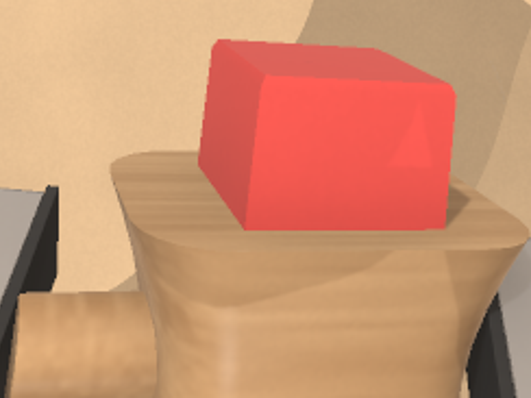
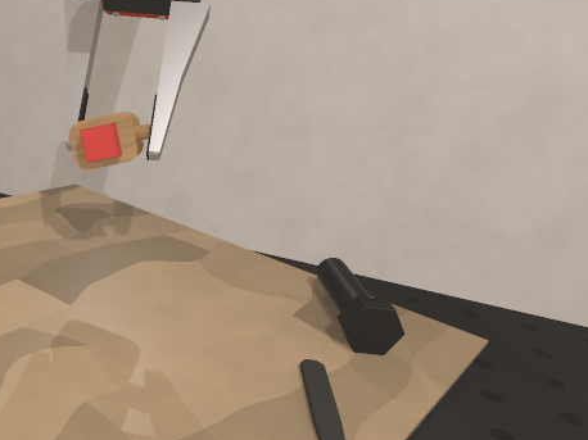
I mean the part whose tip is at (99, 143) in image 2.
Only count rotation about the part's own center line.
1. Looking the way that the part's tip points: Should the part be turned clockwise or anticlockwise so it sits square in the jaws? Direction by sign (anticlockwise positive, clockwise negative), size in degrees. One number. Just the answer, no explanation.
18
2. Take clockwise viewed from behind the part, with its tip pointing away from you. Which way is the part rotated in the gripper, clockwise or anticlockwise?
Clockwise
